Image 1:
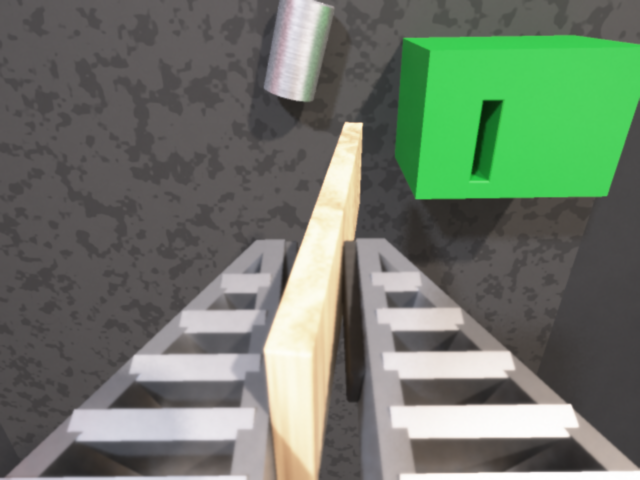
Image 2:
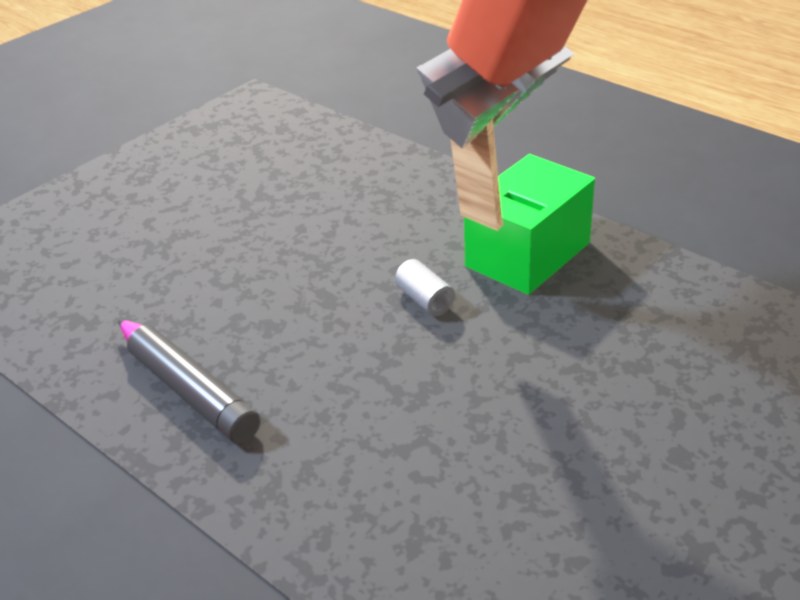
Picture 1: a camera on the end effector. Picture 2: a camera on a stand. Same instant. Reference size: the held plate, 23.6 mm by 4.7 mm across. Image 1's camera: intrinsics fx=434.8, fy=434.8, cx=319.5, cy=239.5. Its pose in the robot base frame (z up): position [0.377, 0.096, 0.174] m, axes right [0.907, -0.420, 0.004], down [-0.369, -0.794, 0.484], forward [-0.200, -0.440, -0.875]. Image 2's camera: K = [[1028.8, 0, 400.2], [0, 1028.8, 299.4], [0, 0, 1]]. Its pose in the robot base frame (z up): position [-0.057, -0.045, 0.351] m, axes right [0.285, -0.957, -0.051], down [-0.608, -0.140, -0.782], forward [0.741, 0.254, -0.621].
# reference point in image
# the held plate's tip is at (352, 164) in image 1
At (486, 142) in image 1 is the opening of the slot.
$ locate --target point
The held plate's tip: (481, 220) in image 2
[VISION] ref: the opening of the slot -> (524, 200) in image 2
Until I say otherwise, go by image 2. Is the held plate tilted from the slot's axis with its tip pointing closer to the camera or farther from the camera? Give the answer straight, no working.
farther
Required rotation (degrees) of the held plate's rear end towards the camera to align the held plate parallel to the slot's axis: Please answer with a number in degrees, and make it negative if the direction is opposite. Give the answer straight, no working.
-7
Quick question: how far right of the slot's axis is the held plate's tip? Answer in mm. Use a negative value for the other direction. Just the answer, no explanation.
-22.1
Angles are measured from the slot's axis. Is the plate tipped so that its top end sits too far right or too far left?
left
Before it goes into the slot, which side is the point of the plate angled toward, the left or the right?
It's angled toward the right.
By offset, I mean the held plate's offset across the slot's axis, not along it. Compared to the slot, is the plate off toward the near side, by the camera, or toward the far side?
Toward the near side, 34.9 mm.
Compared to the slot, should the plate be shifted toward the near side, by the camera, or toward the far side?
Toward the far side, 34.9 mm.
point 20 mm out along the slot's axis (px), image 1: (511, 164)
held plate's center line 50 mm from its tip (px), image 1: (332, 253)
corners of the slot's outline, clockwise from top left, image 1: (483, 101), (503, 100), (488, 181), (470, 181)
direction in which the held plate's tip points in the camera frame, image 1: [0.14, -0.48, 0.87]
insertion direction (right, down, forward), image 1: [0.00, -0.48, 0.88]
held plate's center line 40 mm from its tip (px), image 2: (474, 157)
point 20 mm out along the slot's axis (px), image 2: (525, 169)
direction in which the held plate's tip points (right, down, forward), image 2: [0.14, 0.70, 0.70]
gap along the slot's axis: 10.7 mm
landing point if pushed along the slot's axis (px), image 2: (481, 237)
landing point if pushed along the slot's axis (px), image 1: (350, 152)
